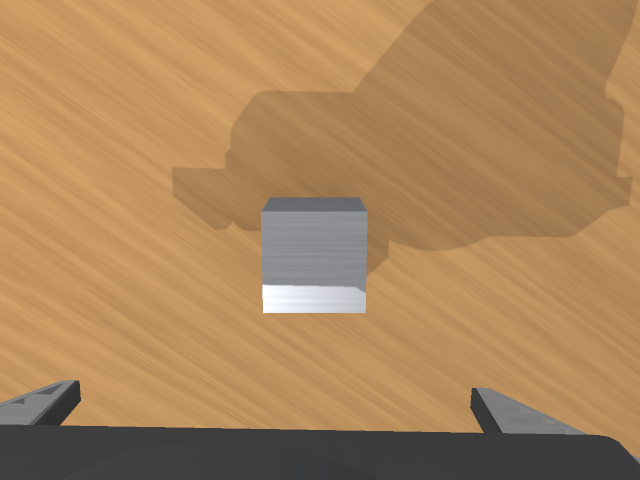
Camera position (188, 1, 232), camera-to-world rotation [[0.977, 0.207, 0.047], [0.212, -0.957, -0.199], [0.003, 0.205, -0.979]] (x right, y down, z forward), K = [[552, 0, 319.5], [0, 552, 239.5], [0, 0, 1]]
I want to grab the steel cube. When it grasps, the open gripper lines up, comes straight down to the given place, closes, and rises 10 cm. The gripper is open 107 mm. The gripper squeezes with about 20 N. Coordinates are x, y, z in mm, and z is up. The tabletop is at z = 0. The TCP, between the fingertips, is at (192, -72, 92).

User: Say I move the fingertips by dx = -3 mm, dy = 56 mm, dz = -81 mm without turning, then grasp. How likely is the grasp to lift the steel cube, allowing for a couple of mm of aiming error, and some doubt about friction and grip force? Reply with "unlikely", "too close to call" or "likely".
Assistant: unlikely

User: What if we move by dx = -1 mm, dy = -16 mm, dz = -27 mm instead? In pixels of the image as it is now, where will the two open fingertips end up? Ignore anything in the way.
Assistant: (105, 395) and (431, 401)

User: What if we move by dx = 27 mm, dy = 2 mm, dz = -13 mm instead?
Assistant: (190, 380) and (547, 387)

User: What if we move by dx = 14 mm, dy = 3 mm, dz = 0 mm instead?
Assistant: (132, 391) and (522, 398)

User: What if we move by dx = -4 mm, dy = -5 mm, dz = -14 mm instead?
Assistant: (84, 381) and (440, 387)
